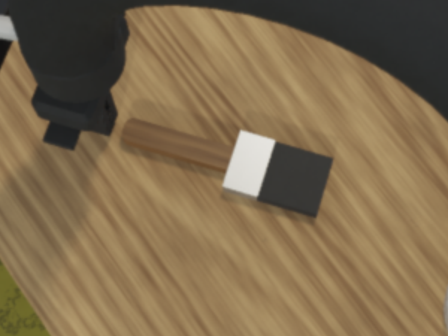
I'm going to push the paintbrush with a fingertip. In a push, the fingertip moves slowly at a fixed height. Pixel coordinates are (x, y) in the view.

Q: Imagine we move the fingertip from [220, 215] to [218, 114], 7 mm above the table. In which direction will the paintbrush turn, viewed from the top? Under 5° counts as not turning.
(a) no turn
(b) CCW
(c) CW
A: c
